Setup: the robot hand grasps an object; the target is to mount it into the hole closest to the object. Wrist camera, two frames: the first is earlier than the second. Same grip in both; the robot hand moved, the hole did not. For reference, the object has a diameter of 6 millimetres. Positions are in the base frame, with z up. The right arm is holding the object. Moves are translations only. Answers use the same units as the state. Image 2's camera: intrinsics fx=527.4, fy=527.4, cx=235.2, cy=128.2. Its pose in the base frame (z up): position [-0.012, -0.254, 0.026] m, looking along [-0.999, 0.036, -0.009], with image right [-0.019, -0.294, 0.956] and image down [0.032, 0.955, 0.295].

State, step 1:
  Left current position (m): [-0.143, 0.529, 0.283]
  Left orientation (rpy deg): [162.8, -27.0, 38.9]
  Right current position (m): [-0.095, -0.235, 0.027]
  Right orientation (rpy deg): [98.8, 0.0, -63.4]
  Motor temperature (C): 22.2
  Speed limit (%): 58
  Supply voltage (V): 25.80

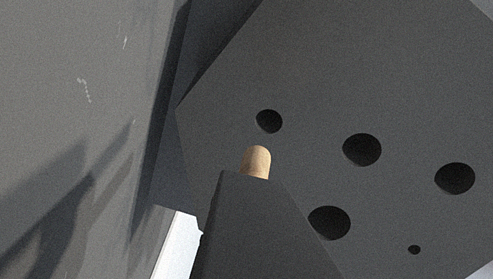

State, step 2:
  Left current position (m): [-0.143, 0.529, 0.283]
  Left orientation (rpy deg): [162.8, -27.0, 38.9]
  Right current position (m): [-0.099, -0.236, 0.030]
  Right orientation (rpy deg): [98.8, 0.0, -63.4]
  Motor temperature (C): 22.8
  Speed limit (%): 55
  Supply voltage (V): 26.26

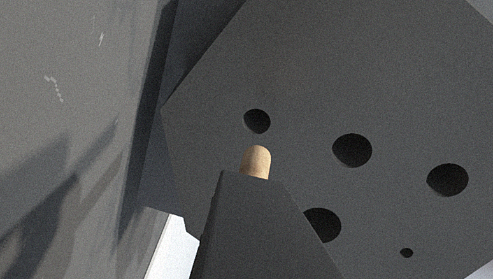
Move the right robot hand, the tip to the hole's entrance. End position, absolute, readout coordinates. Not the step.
[-0.114, -0.243, 0.028]

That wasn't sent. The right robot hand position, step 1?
[-0.095, -0.235, 0.027]

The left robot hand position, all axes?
[-0.143, 0.529, 0.283]
